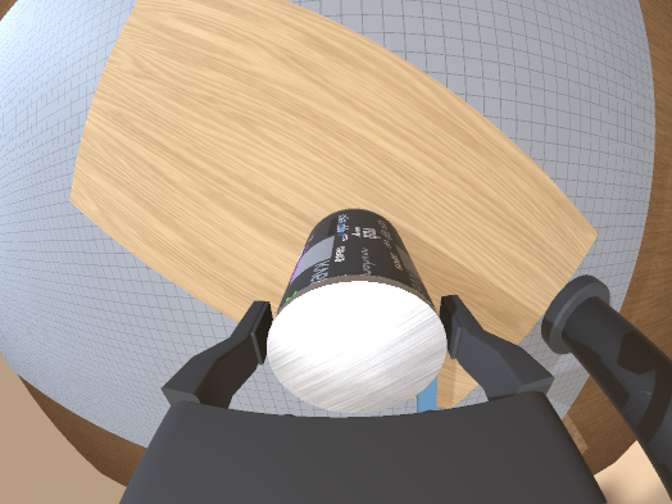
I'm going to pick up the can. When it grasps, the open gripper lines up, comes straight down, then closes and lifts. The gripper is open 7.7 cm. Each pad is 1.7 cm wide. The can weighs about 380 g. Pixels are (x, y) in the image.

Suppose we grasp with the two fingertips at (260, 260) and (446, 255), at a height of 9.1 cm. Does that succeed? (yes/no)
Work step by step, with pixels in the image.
Way in: clear.
The fingers overlap it by 1.9 cm from their tips.
They meet a corner or a slope.
That's too steep for friction to hold.
Answer: no
